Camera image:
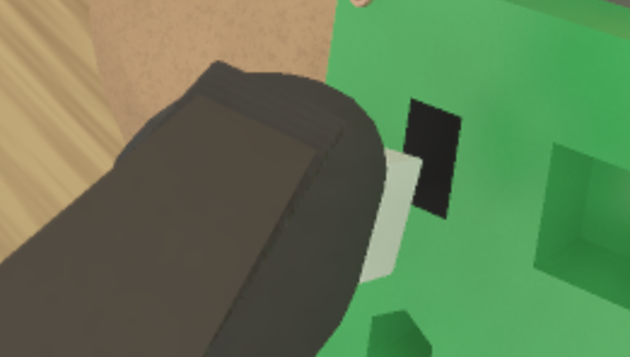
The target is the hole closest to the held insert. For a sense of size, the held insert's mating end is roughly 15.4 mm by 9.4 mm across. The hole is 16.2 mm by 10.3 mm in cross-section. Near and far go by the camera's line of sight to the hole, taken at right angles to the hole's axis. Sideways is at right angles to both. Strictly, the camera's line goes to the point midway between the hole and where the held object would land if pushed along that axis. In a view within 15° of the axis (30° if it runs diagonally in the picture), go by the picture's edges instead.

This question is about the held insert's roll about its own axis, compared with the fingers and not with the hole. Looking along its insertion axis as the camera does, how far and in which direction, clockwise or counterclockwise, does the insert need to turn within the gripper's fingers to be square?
It needs to turn 31° clockwise in the fingers.
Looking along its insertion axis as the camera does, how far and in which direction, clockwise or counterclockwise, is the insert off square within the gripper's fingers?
It's 31° counterclockwise off square in the fingers.
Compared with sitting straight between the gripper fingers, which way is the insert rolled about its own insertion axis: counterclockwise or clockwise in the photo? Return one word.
counterclockwise
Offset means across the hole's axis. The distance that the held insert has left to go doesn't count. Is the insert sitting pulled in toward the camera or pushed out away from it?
Pulled in toward the camera, 2.3 mm.
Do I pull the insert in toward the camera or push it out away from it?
Push it out away from the camera, 2.3 mm.
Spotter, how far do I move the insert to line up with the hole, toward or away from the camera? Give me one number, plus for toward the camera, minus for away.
-2.3 mm
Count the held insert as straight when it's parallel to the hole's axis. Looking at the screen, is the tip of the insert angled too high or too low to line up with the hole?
Too low
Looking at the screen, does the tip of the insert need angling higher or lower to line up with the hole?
Higher
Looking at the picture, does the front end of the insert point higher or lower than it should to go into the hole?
lower
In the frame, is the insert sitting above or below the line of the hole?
Below
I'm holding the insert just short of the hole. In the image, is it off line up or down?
down
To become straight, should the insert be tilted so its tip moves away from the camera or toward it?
It should be tilted so its tip moves toward the camera.
